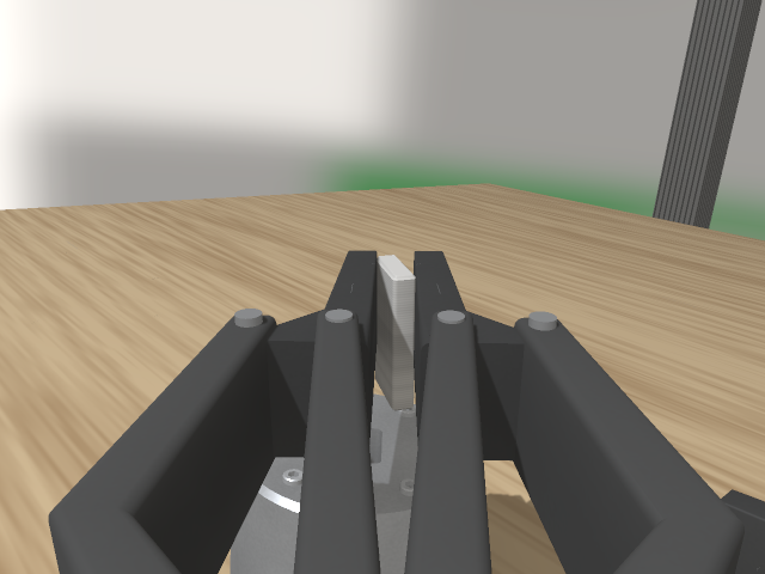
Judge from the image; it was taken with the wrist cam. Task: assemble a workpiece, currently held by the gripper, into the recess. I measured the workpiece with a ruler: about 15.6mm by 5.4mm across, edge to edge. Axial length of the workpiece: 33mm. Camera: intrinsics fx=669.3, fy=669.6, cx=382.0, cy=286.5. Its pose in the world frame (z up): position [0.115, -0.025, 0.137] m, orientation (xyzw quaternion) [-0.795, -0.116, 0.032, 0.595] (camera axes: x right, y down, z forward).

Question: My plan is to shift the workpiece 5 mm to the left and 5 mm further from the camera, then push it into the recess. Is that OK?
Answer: Not yet. Tilt the workpiece's tail end 5° to the right and 4° further from the camera, pivoting on its leading end. Roll it 17° clockwise, as seen from its tail end. Then make that move, and guide it straight in.
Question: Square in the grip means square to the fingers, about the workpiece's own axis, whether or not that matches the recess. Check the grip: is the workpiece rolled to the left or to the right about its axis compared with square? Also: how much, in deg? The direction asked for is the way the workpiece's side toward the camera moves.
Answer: 17° right
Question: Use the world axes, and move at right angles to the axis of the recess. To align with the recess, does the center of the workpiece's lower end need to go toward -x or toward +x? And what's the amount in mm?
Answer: 6 mm -x
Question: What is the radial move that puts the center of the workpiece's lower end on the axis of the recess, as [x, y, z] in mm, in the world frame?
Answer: [-6.0, 4.4, 0.0]
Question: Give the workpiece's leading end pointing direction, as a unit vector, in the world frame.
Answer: [0.07, 0.08, -0.99]
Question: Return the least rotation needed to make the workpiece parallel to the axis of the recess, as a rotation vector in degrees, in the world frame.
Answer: [-5, 4, 0]
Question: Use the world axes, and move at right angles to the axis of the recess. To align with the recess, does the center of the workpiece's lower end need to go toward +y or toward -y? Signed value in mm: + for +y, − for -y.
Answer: 4
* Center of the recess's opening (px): [368, 444]
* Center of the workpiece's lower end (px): [393, 394]
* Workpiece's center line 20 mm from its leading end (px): [394, 317]
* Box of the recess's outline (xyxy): [353, 427, 382, 463]
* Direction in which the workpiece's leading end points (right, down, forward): [0.00, 0.94, 0.35]
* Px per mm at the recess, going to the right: 3.9
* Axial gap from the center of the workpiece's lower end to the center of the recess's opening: 17 mm
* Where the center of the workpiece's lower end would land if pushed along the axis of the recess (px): [387, 457]
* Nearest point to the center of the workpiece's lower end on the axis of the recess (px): [373, 383]
